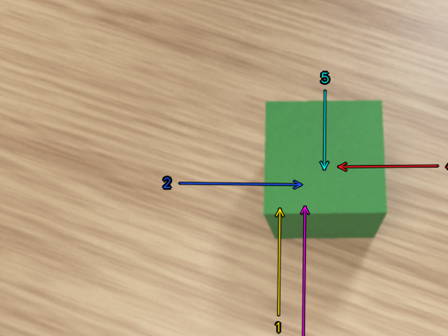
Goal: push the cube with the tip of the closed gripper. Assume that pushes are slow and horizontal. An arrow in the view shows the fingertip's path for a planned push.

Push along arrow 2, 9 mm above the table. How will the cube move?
It slides along with almost no turn.

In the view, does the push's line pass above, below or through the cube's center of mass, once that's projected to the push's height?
Through it

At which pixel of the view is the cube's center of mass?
[324, 175]

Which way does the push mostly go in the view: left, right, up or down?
right
